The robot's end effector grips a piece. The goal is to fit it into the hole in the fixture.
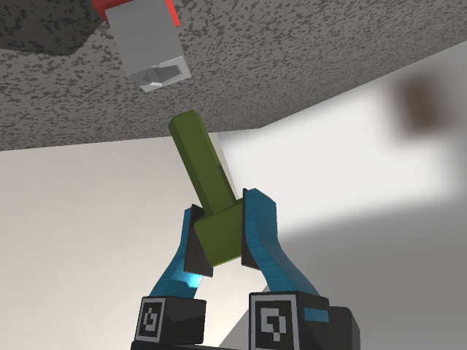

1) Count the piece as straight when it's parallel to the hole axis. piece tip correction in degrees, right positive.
5
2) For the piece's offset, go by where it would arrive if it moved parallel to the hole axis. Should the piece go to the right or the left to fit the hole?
It should go to the left.
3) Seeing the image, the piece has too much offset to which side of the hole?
The right
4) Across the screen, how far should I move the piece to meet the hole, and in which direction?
2.8 mm to the left
